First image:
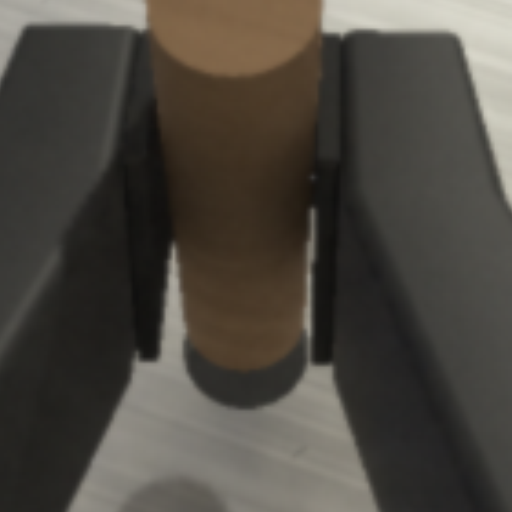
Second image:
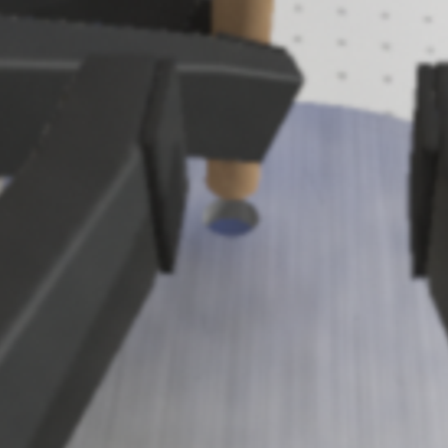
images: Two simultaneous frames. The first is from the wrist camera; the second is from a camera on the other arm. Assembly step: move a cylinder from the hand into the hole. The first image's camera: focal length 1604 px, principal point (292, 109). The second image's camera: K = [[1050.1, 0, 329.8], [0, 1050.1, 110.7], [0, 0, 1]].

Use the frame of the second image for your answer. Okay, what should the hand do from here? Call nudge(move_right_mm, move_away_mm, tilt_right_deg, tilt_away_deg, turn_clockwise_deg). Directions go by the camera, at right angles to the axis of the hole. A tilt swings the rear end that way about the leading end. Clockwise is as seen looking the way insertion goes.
nudge(0.3, 0.1, 0, 0, 0)
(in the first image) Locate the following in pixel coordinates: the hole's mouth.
(246, 348)
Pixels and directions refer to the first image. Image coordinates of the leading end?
(244, 312)
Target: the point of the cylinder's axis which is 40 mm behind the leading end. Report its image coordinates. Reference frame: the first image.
(237, 91)
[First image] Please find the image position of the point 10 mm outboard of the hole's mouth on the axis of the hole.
(244, 308)
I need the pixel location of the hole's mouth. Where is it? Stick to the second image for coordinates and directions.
(231, 216)
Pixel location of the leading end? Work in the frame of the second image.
(231, 181)
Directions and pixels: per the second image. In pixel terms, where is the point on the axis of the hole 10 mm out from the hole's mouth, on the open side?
(233, 181)
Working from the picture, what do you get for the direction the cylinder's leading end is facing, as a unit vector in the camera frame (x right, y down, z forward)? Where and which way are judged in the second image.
[-0.11, 0.78, 0.61]
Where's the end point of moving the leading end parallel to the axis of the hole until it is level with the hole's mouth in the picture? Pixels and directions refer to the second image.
(229, 216)
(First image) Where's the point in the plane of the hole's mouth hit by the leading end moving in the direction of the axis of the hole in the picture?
(246, 352)
